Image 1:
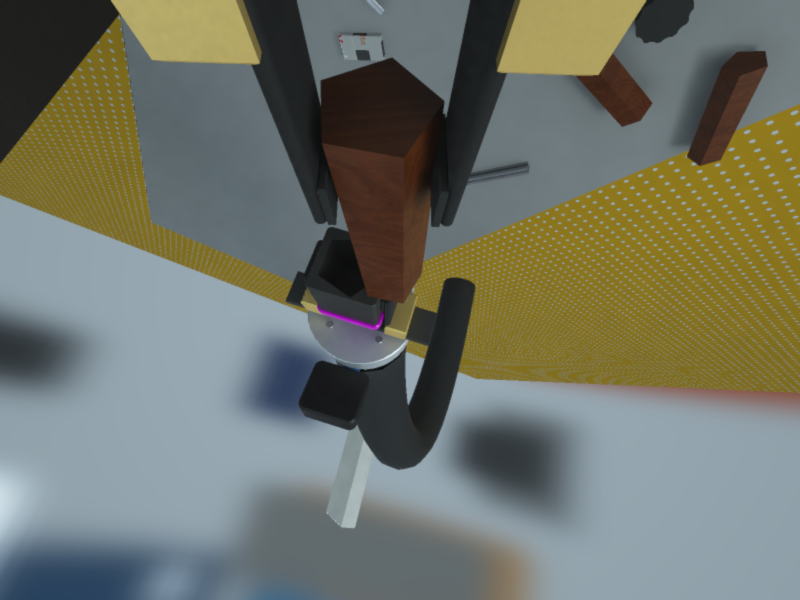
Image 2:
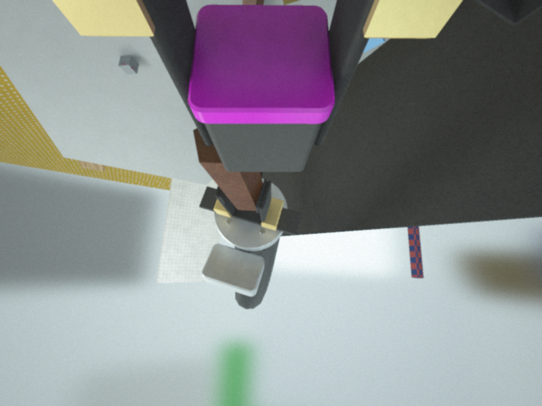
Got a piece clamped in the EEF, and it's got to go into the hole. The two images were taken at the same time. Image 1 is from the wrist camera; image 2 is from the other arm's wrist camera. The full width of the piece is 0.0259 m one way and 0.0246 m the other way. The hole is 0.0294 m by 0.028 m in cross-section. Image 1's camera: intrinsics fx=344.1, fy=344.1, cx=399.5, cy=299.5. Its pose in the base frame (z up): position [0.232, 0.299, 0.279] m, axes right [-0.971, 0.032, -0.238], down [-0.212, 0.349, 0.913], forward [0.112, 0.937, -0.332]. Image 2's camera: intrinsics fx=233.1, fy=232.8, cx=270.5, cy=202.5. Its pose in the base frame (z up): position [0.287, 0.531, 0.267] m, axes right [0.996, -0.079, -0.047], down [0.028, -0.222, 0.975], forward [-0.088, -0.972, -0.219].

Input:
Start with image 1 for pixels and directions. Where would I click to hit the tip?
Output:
[391, 277]
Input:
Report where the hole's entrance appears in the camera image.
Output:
[350, 265]
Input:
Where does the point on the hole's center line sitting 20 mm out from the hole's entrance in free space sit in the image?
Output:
[346, 245]
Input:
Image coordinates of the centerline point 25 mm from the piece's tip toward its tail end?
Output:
[389, 252]
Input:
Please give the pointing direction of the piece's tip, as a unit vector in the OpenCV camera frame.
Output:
[0.01, 0.31, 0.95]
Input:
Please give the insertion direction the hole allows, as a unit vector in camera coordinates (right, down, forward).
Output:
[-0.04, 0.29, 0.96]
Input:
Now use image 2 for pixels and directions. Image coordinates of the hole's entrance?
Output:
[264, 138]
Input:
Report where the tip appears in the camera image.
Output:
[220, 139]
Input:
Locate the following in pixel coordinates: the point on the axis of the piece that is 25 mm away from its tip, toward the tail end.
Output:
[232, 163]
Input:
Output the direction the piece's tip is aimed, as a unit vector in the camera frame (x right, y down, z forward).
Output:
[-0.05, -0.25, -0.97]
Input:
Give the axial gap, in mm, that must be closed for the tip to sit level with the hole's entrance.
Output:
0.9 mm
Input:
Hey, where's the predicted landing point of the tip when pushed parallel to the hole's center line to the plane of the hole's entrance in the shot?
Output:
[220, 138]
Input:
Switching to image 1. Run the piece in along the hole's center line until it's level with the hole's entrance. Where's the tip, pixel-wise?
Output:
[391, 277]
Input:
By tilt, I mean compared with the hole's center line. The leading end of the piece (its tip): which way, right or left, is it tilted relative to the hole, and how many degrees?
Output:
Right, 3°
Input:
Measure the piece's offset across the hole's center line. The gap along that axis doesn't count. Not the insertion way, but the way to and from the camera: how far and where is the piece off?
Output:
7.9 mm too close to the camera
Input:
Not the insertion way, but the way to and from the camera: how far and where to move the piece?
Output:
7.9 mm farther from the camera
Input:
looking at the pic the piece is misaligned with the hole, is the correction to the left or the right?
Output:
to the left
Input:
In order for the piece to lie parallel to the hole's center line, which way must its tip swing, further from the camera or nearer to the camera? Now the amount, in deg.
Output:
Further, 1°
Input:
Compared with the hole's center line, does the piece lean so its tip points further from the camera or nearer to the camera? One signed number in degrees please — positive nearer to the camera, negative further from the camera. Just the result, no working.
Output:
1
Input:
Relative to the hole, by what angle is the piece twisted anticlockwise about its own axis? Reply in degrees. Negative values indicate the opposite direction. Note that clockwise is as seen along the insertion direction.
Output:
22
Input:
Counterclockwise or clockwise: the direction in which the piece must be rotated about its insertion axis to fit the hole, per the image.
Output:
clockwise
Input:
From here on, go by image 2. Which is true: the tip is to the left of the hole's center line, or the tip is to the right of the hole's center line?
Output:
Left
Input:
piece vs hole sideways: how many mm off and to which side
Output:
18.9 mm, left
